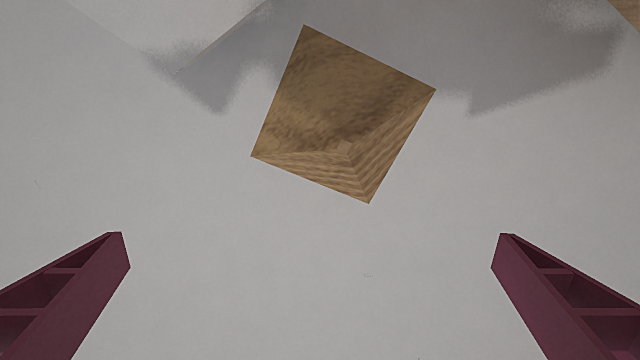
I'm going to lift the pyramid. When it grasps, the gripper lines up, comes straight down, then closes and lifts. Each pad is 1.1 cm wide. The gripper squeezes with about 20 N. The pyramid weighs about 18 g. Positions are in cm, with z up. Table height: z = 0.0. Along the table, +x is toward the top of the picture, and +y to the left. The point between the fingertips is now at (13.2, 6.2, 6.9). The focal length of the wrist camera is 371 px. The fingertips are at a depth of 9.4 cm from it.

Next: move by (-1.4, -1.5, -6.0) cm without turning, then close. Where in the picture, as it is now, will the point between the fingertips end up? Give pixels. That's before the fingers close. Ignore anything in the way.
(348, 188)

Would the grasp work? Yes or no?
No
